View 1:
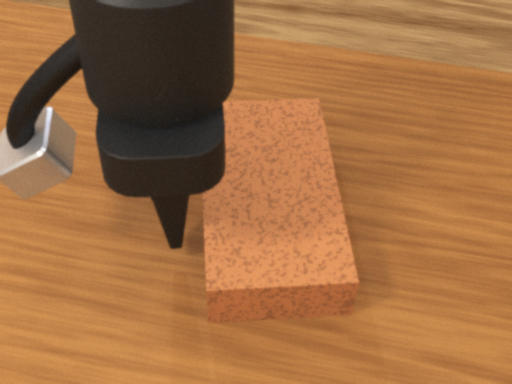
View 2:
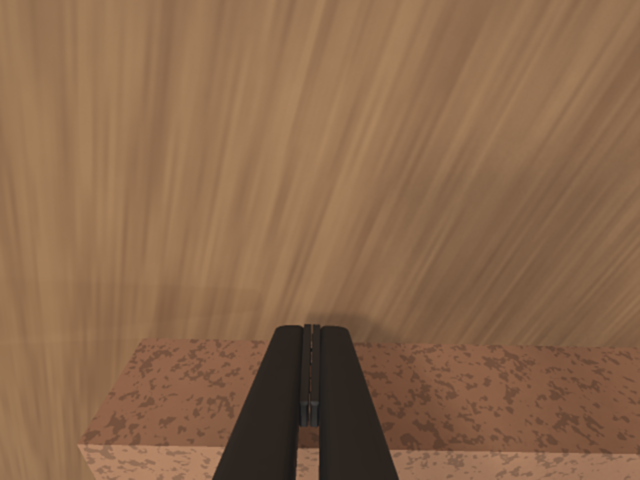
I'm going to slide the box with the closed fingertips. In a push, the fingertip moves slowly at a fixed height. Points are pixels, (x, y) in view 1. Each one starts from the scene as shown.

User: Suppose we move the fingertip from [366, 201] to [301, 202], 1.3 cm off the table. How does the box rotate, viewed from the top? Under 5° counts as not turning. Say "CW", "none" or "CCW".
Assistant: none

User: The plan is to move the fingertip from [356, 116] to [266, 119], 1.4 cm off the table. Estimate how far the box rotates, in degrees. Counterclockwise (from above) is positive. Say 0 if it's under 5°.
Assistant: 21

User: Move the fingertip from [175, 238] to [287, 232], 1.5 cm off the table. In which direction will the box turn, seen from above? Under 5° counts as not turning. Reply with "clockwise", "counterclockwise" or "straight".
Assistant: counterclockwise
